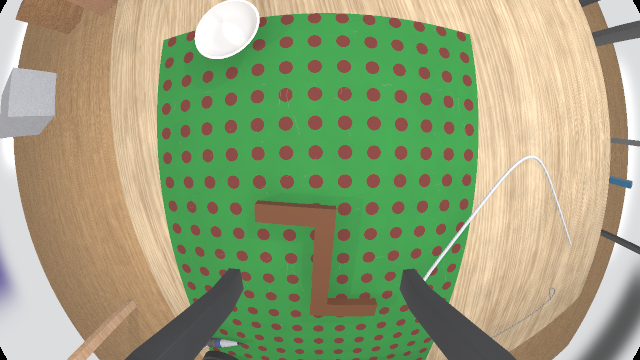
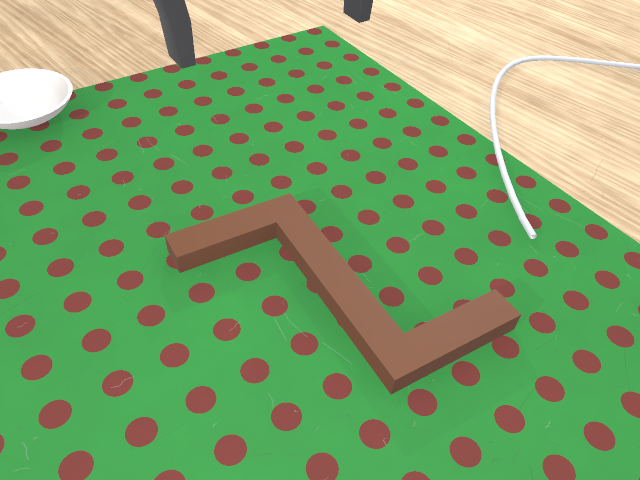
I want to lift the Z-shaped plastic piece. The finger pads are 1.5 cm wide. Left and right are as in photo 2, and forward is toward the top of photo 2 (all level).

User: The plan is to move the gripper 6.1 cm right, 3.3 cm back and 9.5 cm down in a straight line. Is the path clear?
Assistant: Yes.
